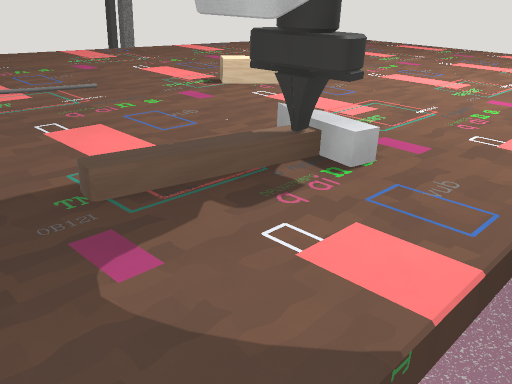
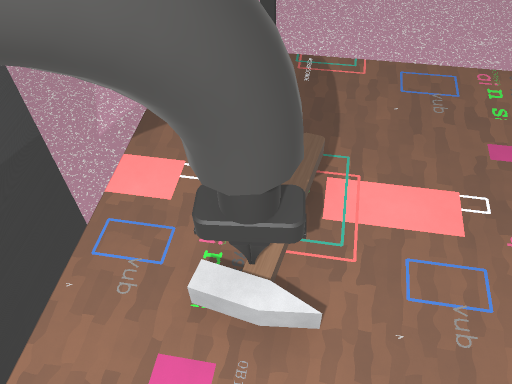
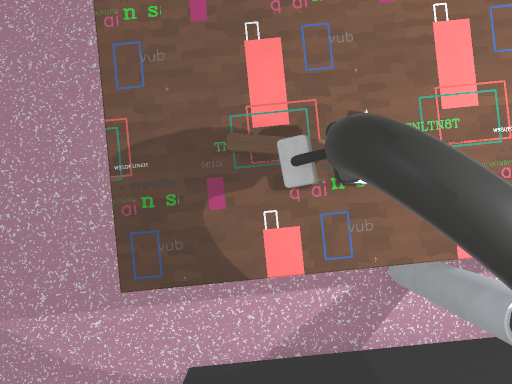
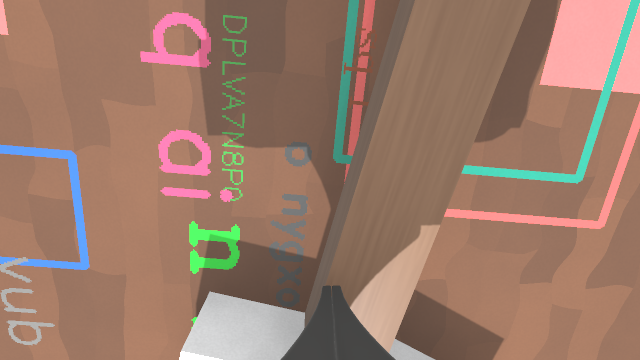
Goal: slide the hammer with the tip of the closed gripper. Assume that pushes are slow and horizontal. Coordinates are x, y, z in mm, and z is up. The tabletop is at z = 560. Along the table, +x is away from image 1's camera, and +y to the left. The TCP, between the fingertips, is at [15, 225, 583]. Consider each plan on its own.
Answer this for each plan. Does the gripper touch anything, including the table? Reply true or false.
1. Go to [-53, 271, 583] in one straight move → false
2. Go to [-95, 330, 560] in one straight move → true
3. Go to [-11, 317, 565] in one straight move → true
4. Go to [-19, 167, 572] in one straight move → true
